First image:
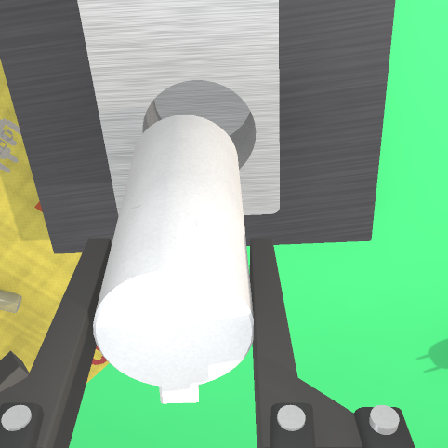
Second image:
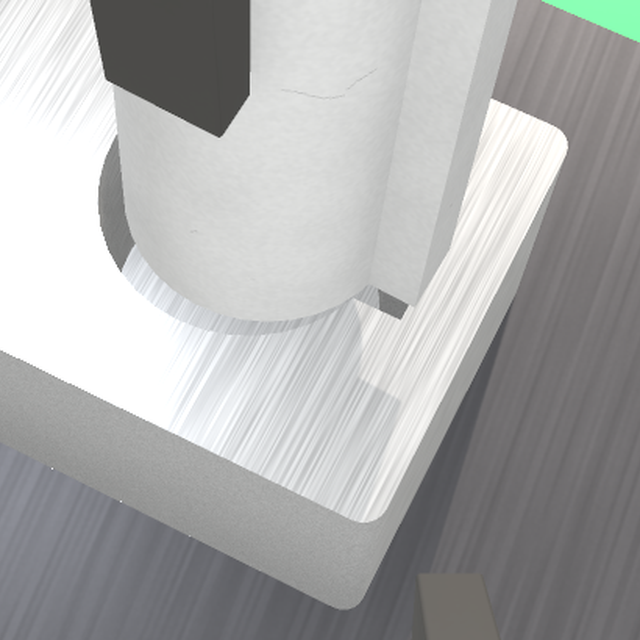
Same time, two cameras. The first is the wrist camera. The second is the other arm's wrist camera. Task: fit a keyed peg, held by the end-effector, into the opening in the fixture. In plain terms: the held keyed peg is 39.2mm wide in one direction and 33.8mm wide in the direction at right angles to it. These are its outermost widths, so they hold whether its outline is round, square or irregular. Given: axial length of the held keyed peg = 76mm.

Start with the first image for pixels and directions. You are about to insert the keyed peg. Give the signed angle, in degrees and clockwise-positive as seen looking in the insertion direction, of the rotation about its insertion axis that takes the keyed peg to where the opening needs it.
-3°
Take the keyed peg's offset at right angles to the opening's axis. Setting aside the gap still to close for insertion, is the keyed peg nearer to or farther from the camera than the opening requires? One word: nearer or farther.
farther
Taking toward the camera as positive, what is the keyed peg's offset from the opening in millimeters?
-5.2 mm
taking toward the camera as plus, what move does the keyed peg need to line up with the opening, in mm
+5.2 mm
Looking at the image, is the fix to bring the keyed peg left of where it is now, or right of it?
The fix is to bring it right.
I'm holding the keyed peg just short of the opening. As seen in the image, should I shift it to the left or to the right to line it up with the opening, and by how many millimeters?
To the right, 3.2 mm
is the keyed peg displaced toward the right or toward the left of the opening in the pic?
toward the left
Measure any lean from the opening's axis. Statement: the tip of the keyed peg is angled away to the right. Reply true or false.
false
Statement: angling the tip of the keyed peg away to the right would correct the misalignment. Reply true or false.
true
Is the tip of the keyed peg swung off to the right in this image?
No.
